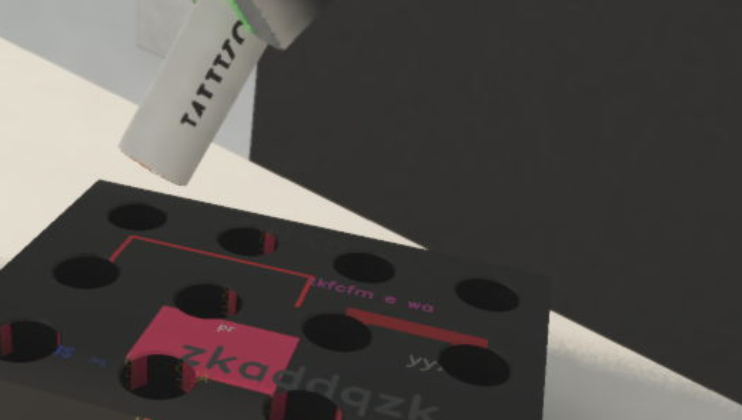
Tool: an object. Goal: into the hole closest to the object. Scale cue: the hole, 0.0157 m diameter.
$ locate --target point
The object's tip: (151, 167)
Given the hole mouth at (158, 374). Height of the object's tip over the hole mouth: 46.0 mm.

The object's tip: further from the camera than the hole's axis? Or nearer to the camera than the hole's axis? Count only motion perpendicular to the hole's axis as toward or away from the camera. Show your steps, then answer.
Leading end at (151, 167), hole at (158, 374)
Gap along the axis ≈ 46.0 mm
Pushed straight in, it lands at (147, 369)
Its miss has a component of 4.5 px further from the camera
Scale that way ≈ 2.91 px/mm
Offset = 4.5 / 2.91 = 1.5 mm
=> further
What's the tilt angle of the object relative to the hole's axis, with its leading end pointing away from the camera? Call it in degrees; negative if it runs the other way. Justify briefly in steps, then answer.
If it were straight, the object would be seen about 65° from end-on
It's seen about 84° from end-on
Its tail end leans 84 - 65 = 19° further from the camera, so its leading end points nearer to the camera
=> -19
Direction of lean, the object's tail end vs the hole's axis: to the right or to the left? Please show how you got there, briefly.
Leading end at (151, 167)
20 mm back along its center line: (206, 68)
If it were straight, that would be at (153, 58)
The difference has a component of 54.3 px to the right
At about 5.8 px/mm, that's 54.3 / 5.8 = 9.4 mm
Its tail end leans asin(9.4 / 20) = 28° that way, so its leading end points to the left
=> right
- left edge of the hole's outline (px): (120, 373)
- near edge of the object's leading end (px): (156, 175)
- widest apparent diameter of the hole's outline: 75 px
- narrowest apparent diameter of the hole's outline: 46 px
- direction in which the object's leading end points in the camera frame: [-0.51, 0.84, 0.21]
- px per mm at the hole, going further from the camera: 2.9
